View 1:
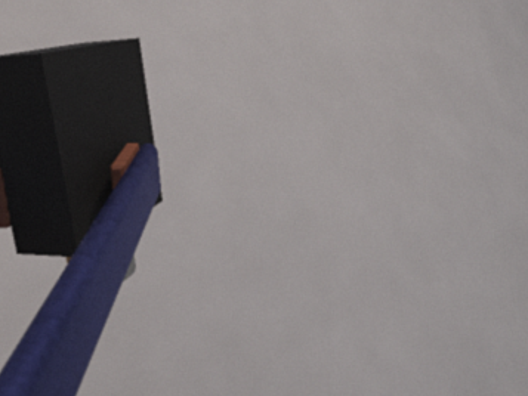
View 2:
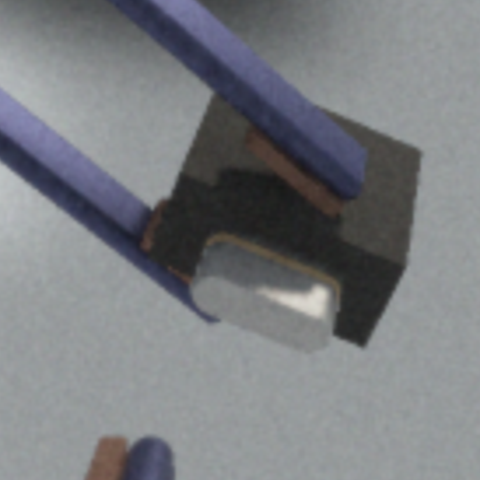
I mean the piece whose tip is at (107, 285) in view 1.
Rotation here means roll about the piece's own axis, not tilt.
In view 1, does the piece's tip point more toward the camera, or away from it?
away

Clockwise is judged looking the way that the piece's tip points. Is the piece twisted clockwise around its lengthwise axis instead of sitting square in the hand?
yes

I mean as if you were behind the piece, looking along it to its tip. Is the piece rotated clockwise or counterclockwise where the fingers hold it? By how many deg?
clockwise, 20°

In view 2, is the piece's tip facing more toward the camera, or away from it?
toward

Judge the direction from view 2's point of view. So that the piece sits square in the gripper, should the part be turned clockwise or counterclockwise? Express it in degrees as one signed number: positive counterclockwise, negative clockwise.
-20

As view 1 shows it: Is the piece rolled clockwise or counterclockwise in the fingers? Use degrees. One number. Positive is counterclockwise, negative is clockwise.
-20
